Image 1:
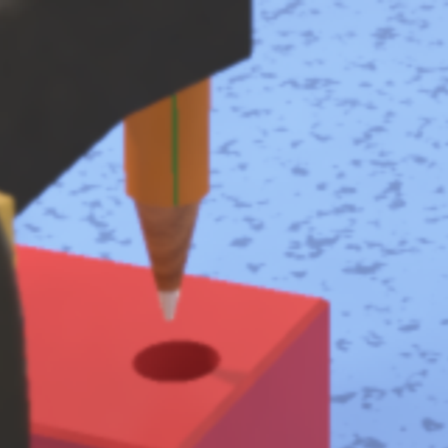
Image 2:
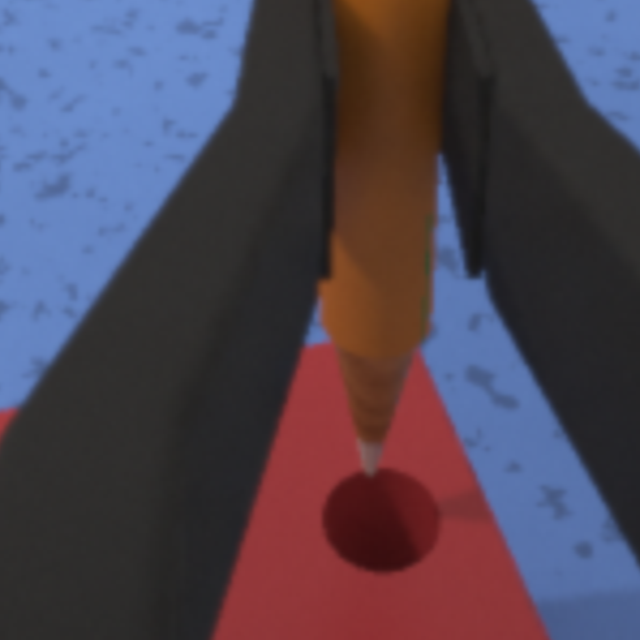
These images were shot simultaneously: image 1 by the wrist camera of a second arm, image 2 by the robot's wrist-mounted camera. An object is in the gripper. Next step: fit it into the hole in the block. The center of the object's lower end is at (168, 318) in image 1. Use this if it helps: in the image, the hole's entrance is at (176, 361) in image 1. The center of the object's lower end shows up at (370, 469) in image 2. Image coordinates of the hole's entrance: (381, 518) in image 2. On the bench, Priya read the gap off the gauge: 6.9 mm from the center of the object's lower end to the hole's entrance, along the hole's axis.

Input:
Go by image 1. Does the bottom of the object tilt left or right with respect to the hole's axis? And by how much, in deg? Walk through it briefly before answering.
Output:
Bottom at (168, 318)
30 mm back along its center line: (166, 130)
If it were straight, that would be at (157, 131)
The difference has a component of 9.4 px right
At about 6.72 px/mm, that's 9.4 / 6.72 = 1.4 mm
Its tail end leans asin(1.4 / 30) = 3° that way, so its bottom points left
=> Left, 3°
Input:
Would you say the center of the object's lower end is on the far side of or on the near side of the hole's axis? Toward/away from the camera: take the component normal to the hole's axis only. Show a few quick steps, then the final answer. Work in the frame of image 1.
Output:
Image 1: bottom at (168, 318), hole at (176, 361)
Image 2: bottom at (370, 469), hole at (381, 518)
Let g be the gap along the axis, d the offset away from image 1's camera, and s the offset to the right in image 1
s ≈ -0.8 mm
In image 1 it looks 6.7 mm out along the axis: 0.89 g + 0.46 d = 6.7
In image 2 it looks -1.4 mm across the axis (right is positive): -0.74 d + 0.68 s = -1.4
Solving: g = 6.9 mm, d = 1.2 mm
=> Far side
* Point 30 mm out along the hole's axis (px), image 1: (165, 179)
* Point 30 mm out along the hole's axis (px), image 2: (384, 308)
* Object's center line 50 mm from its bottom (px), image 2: (385, 91)
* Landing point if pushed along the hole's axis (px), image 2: (369, 516)
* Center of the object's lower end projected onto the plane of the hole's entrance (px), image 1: (171, 357)
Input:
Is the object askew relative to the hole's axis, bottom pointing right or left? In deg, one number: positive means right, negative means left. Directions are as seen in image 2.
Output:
-1
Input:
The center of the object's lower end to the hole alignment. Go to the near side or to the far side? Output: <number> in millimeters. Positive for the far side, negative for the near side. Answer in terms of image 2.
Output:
-0.2
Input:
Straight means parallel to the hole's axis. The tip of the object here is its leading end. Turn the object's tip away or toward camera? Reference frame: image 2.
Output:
away
